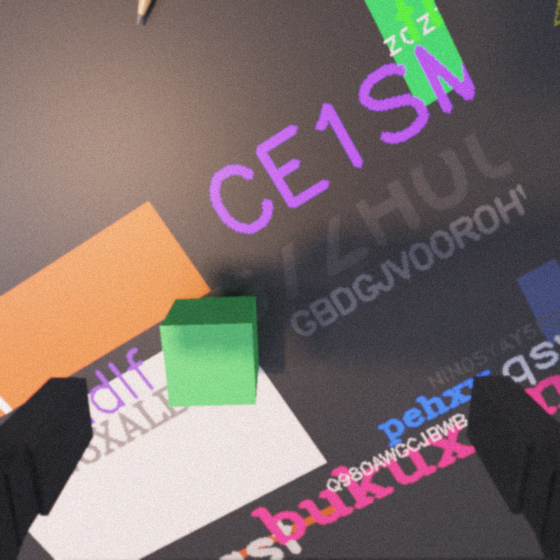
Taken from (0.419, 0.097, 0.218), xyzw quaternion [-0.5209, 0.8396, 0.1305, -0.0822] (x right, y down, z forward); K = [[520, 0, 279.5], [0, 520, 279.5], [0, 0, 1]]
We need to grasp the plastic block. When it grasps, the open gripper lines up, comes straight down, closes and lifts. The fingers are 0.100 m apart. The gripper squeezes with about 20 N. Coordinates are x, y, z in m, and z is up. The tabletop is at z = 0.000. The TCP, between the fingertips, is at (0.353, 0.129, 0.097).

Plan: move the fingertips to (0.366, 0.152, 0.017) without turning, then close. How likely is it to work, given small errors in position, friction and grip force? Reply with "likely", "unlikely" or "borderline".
borderline

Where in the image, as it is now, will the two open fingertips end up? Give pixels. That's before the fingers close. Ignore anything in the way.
(93, 297) and (337, 296)

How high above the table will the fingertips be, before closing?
0.017 m

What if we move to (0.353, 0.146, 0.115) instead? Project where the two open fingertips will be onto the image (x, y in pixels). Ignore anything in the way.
(5, 475) and (429, 473)

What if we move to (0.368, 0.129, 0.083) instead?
(79, 338) and (433, 337)
